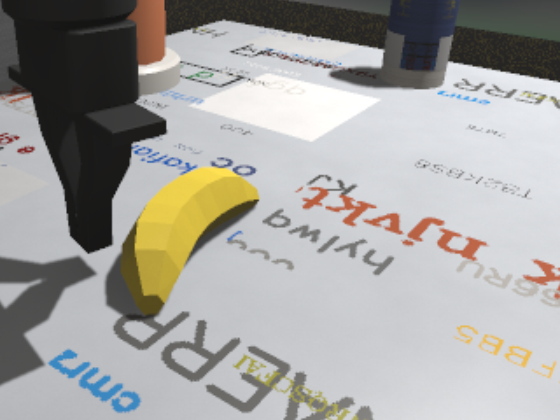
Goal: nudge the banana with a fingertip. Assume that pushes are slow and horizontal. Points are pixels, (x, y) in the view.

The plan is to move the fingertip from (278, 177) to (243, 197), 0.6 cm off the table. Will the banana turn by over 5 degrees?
No.
